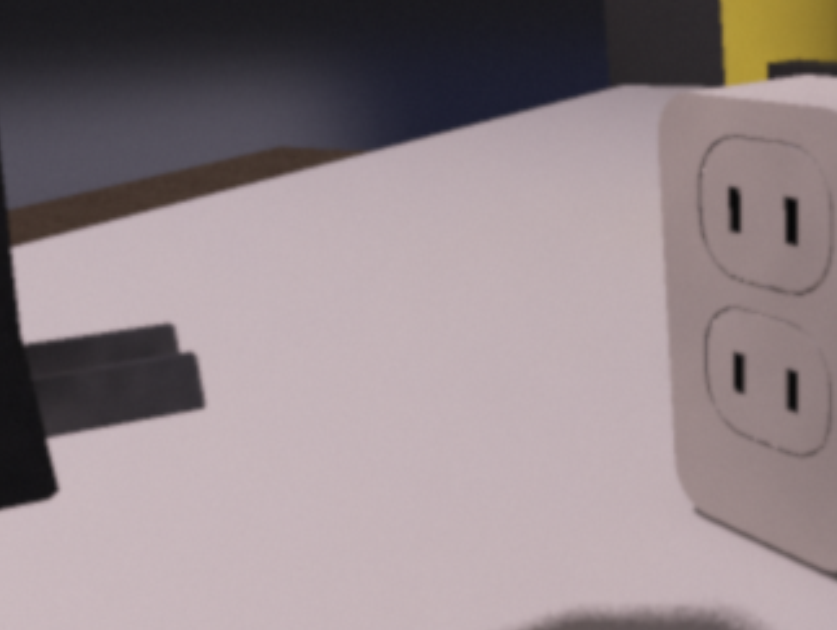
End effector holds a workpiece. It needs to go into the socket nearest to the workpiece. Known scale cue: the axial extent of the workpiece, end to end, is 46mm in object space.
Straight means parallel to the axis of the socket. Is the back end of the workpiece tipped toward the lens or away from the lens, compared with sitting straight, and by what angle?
Away from the lens, 9°
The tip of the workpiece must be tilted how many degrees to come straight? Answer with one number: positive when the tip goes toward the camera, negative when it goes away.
-9°
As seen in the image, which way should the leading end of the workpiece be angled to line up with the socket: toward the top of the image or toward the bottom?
top
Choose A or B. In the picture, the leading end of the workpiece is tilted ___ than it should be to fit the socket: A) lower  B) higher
A
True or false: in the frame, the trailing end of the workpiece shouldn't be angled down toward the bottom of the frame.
False
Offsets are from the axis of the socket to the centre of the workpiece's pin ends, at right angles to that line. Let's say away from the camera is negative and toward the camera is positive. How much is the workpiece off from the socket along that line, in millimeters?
-4.5 mm
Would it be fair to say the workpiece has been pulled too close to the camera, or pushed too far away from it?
pushed
